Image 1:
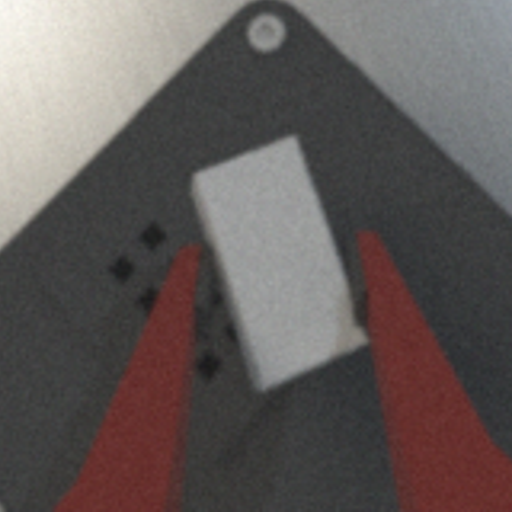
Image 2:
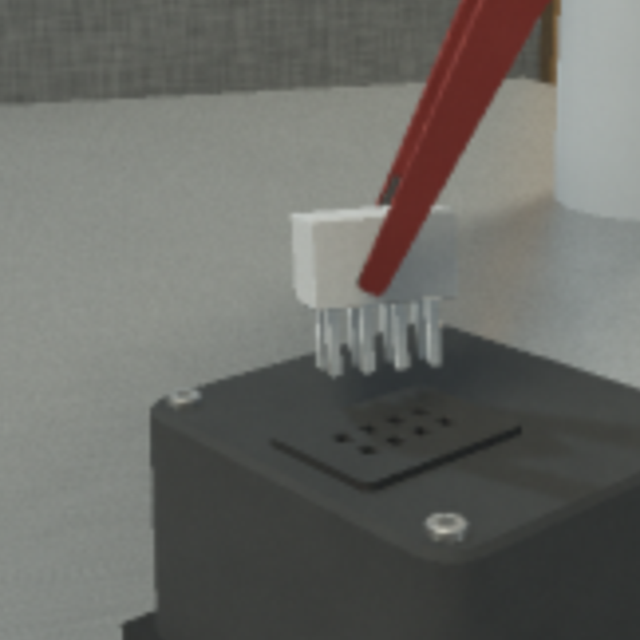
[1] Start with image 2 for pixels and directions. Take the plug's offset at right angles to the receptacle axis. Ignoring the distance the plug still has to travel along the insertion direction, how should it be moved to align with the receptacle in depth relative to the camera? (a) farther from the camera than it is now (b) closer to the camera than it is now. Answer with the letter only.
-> b
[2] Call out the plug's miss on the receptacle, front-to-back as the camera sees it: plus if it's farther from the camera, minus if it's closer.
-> +10 mm
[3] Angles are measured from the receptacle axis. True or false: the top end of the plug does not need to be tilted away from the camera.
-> True
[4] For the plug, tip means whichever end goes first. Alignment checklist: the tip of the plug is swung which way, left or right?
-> right
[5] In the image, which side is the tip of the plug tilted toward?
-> Right
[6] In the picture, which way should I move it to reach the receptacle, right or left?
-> right
